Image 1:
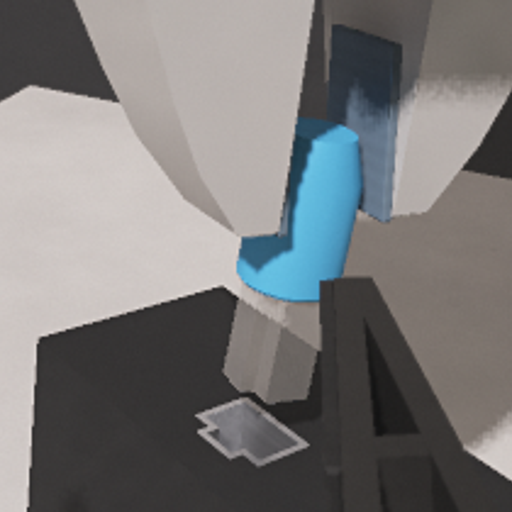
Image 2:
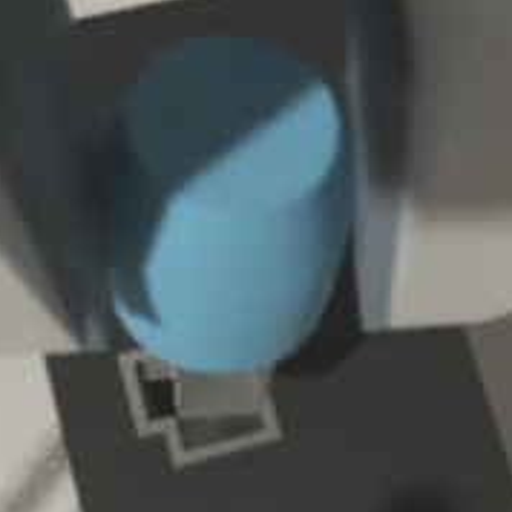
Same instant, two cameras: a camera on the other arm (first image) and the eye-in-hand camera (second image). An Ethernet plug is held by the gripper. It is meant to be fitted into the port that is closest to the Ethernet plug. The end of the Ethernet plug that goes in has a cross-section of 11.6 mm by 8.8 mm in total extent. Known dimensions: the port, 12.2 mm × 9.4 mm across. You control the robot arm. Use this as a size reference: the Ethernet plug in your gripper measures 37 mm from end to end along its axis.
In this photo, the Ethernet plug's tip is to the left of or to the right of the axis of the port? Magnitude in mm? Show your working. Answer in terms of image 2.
Tip at [215, 347], port at [207, 375]
Gap along the axis ≈ 7.5 mm
Pushed straight in, it lands at [222, 374]
Its miss has a component of 15.1 px to the right
Scale that way ≈ 11.75 px/mm
Offset = 15.1 / 11.75 = 1.3 mm
=> right, 1.3 mm
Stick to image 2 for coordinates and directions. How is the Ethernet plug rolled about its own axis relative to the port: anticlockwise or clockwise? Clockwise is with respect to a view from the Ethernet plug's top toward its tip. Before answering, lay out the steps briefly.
Across its tip, its midline runs from [158, 349] to [270, 345]
Matched to the port, that would run from [160, 359] to [268, 335]
So it's rolled about 11° clockwise
=> clockwise
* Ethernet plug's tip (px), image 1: [265, 380]
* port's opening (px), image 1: [251, 430]
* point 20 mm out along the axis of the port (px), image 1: [265, 299]
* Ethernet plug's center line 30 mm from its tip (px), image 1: [309, 177]
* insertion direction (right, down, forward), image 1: [-0.10, 0.96, 0.24]
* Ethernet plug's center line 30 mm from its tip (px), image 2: [229, 181]
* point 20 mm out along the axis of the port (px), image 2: [180, 293]
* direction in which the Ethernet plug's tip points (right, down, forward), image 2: [-0.20, 0.27, 0.94]
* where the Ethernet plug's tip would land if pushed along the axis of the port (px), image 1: [260, 428]
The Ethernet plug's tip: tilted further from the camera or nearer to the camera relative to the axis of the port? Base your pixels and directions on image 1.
nearer
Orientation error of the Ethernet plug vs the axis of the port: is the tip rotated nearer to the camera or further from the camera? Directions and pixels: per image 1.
nearer
